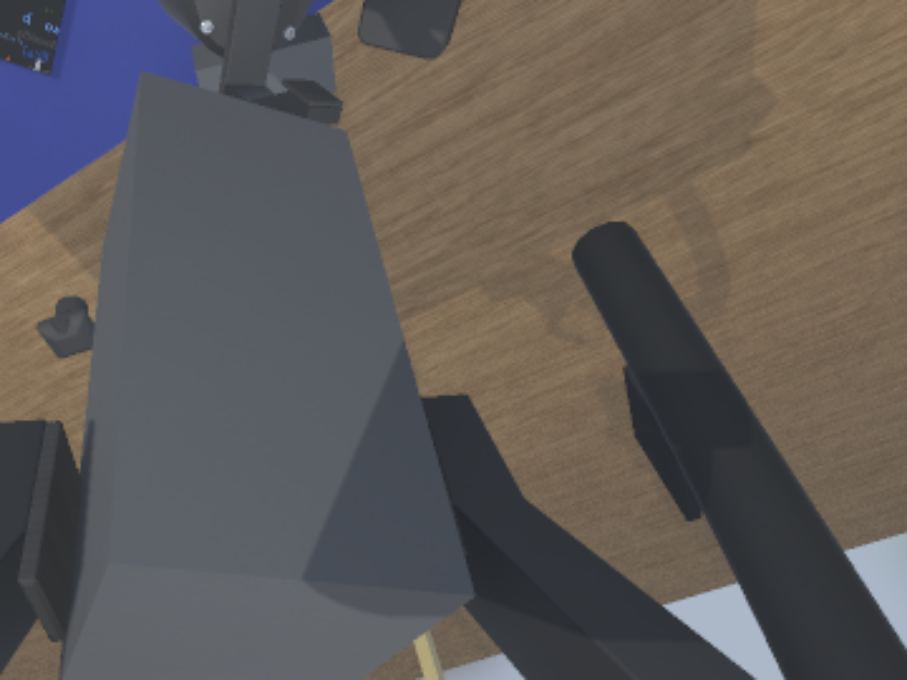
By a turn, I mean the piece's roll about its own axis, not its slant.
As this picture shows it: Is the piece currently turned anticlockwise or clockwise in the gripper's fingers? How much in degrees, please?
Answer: Clockwise, 19.9°

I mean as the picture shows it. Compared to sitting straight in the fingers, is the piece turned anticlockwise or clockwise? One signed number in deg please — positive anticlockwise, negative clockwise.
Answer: -19.9

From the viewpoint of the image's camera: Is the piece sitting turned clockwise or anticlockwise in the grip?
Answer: Clockwise

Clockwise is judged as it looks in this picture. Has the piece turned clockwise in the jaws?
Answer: Yes
